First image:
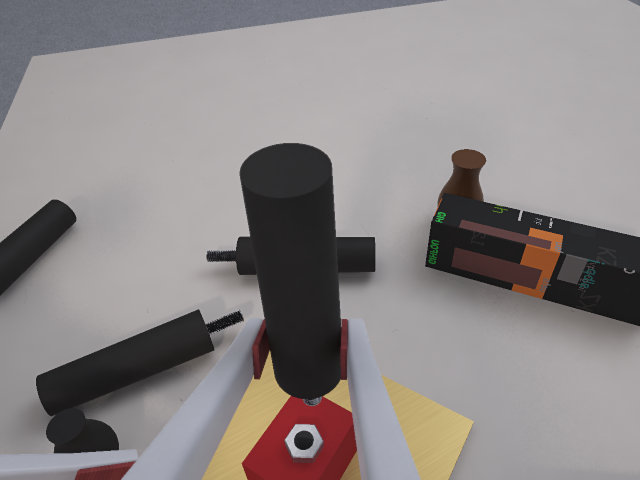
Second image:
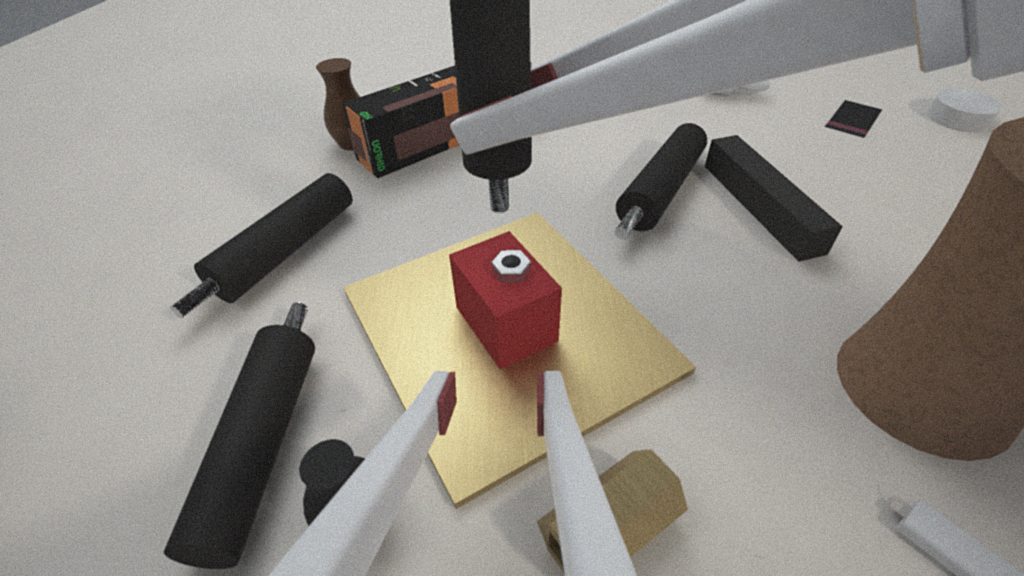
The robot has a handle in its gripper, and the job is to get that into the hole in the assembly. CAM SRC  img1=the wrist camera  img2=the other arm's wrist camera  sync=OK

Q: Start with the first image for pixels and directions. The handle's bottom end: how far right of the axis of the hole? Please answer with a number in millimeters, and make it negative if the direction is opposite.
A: 5.7

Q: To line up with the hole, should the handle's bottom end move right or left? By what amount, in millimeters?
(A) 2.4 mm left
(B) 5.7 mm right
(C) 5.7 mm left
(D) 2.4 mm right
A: C

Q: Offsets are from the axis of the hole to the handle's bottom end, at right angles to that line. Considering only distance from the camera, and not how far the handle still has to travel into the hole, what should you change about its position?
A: Move it closer to the camera
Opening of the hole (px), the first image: (303, 440)
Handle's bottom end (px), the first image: (312, 397)
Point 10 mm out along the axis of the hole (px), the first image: (302, 429)
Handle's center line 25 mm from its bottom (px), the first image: (308, 362)
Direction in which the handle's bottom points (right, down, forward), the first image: [0.05, 0.72, 0.69]
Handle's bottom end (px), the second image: (499, 208)
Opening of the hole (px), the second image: (511, 261)
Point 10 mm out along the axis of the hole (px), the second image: (510, 243)
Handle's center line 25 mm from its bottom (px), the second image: (497, 153)
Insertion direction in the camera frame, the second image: [0.02, 0.70, 0.71]
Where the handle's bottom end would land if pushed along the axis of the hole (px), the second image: (501, 249)
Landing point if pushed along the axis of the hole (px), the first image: (315, 424)

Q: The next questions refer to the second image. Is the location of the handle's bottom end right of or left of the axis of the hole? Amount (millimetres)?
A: 3.8 mm left

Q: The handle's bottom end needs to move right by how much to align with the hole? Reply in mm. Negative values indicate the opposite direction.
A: 3.8
